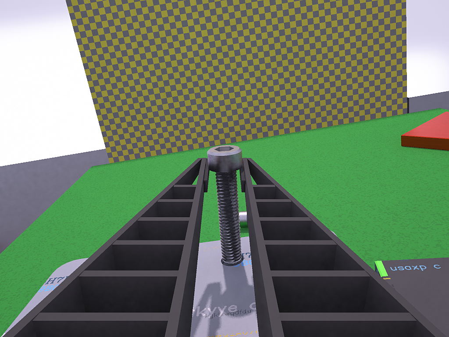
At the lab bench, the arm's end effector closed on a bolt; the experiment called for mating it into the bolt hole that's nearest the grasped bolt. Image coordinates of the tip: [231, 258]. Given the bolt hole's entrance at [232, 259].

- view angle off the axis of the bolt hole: 58°
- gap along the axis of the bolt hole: 0.5 mm
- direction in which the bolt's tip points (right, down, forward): [0.07, 0.95, 0.30]
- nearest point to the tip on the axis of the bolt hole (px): [232, 258]
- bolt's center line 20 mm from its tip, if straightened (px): [223, 212]
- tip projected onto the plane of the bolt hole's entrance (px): [232, 259]
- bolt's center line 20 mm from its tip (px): [228, 212]

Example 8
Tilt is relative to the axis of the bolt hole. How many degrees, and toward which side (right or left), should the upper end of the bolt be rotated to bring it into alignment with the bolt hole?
5° to the left
